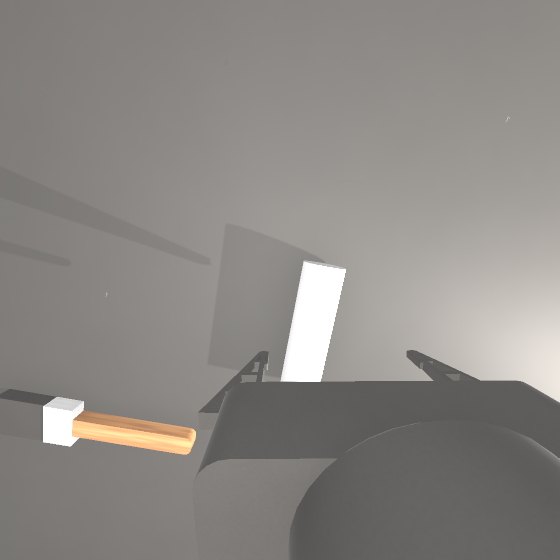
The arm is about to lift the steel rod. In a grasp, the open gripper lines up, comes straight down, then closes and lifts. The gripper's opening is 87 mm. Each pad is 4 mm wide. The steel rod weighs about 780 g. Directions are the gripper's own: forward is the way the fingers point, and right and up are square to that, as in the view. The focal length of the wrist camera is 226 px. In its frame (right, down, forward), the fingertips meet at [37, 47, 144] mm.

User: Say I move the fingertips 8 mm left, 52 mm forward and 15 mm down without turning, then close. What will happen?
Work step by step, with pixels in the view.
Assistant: Open fingertips: [263, 340] and [362, 340]
Their height above the table: 9 mm
Way in: clear.
The fingers overlap it by 24 mm from their tips.
Width at the pads: 34 mm
Once gripped, the pads press on it about 10° from head-on.
Weight: about 780 g
Center of mass: [310, 331], 12 mm horizontally from the middle of where it's gripped
The pads can hold that.
Answer: It's held firmly, and lifts cleanly.
